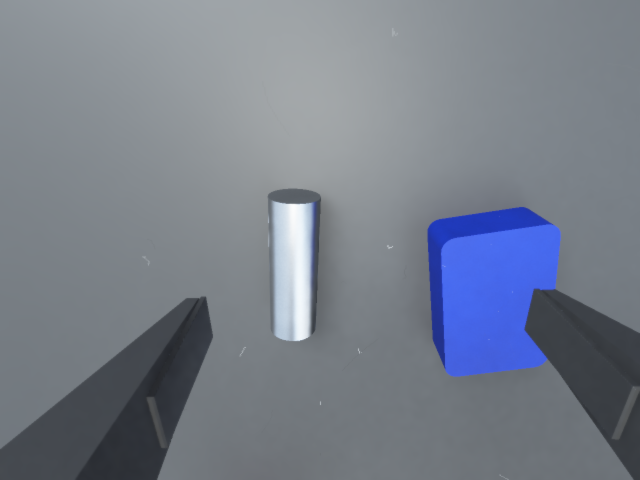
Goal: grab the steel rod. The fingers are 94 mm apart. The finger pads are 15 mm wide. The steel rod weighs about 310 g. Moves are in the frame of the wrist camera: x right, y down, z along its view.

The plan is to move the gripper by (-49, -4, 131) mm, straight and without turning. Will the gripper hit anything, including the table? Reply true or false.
true
